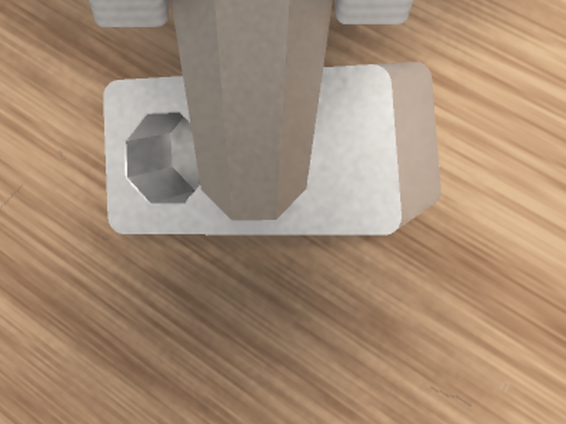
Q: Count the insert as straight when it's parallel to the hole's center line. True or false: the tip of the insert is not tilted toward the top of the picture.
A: True

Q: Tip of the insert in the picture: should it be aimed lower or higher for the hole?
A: higher

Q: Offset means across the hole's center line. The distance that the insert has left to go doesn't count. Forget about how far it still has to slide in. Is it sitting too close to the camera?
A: Yes

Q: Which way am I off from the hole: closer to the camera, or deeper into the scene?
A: Closer to the camera.

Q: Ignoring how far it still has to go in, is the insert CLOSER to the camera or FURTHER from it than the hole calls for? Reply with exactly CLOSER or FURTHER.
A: CLOSER

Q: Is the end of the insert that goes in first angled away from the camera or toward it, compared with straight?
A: away

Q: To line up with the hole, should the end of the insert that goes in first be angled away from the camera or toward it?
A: toward

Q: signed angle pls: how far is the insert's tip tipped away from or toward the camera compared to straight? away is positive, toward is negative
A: +28°
